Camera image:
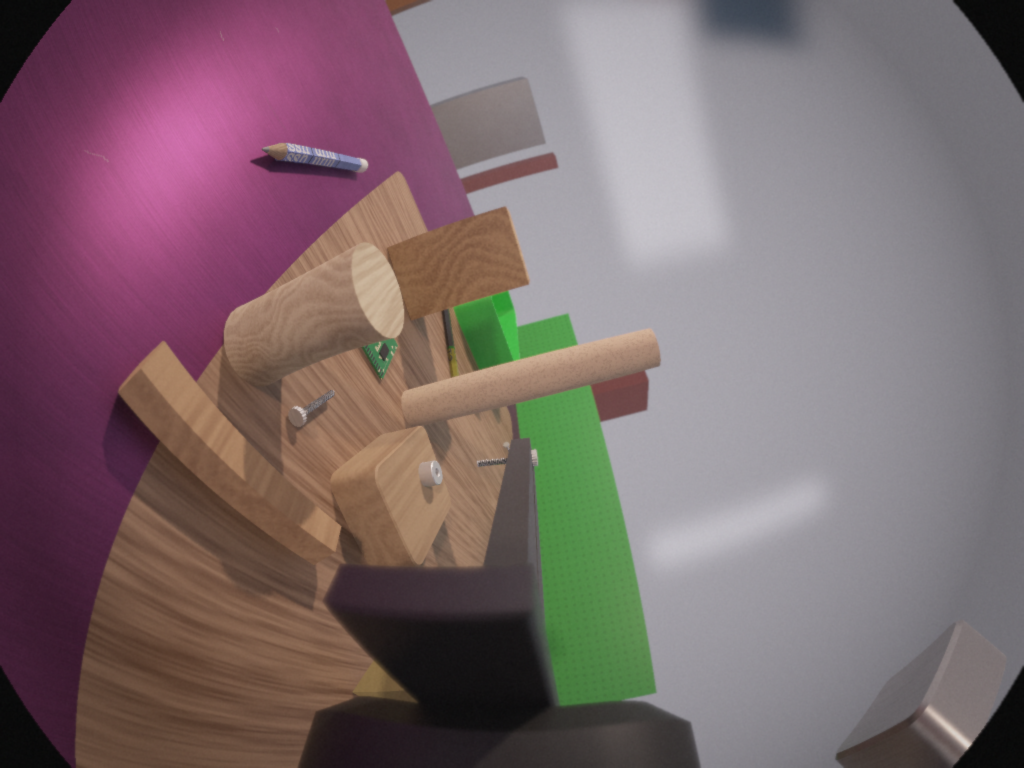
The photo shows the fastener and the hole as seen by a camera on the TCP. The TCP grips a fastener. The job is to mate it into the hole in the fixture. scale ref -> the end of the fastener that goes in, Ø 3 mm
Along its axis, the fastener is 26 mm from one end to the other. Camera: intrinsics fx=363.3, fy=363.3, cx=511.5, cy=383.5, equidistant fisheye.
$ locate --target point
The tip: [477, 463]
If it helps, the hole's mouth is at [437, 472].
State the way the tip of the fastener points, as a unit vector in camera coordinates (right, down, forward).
[-0.99, 0.12, 0.09]

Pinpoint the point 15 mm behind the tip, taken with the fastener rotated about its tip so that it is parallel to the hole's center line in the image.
[510, 457]

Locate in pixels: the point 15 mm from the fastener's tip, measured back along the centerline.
[511, 460]

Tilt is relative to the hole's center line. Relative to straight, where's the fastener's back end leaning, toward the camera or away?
It's leaning away from the camera.

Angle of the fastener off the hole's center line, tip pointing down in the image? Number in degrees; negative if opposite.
-6

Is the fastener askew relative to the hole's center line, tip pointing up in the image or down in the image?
Up

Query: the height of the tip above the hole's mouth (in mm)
19.5

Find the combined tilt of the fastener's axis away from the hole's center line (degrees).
8

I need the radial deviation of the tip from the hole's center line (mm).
0.8
